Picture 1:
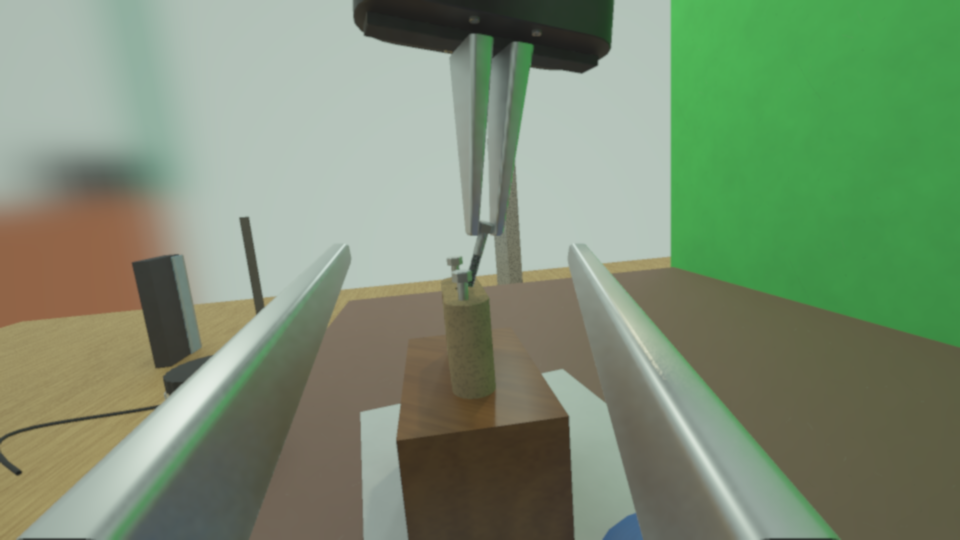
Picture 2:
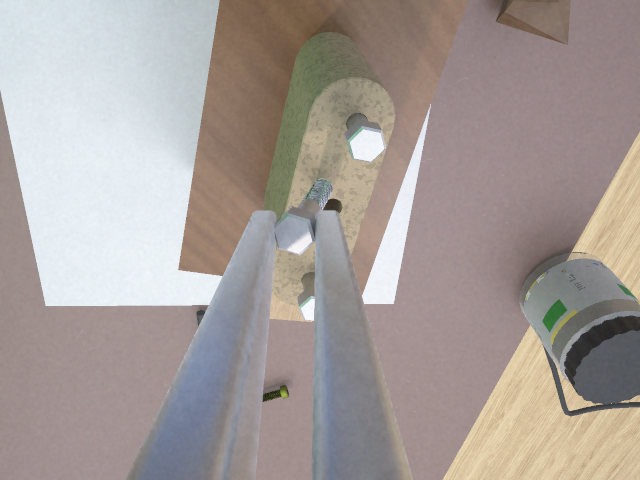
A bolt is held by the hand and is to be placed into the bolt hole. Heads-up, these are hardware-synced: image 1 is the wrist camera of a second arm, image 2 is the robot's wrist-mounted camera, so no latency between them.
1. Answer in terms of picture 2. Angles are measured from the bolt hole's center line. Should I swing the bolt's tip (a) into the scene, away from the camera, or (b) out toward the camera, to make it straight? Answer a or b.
b

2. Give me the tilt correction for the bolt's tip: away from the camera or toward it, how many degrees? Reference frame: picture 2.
Toward the camera, 15°

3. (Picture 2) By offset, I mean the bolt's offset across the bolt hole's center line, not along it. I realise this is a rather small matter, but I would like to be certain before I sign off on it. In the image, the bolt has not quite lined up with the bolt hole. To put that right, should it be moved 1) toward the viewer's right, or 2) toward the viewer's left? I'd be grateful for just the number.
1

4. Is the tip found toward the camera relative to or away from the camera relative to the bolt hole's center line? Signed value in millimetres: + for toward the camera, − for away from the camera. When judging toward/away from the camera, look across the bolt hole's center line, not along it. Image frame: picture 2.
8.7

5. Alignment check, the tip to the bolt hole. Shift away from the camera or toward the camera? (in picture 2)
away

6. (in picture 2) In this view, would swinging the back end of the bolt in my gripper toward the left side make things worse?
Yes

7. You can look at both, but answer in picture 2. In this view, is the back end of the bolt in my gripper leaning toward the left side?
Yes

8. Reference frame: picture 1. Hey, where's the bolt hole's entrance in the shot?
(459, 288)

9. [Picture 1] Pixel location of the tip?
(468, 285)

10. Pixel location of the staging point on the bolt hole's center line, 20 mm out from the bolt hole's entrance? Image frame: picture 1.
(456, 255)

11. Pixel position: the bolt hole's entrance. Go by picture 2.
(332, 207)

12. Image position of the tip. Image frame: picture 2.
(323, 188)

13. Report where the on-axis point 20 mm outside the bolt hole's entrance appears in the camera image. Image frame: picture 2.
(341, 243)

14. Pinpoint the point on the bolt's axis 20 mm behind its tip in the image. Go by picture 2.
(309, 209)

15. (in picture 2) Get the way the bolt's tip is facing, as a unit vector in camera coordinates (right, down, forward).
[0.18, -0.36, 0.92]

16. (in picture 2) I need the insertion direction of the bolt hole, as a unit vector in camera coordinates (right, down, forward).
[-0.11, -0.53, 0.84]

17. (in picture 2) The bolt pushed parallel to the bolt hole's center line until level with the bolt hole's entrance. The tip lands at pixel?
(322, 184)

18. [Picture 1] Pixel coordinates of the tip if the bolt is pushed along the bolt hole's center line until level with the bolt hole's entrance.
(469, 290)
